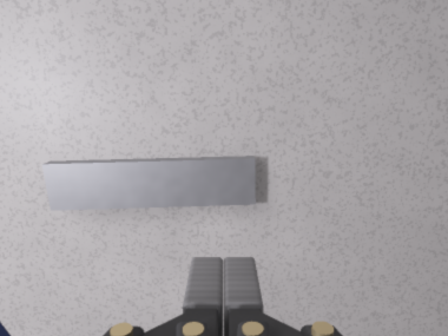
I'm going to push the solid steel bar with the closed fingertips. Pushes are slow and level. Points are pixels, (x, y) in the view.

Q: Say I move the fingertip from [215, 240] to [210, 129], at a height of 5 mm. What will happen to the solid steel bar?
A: It slides, and turns counterclockwise by about 40° (seen from above).
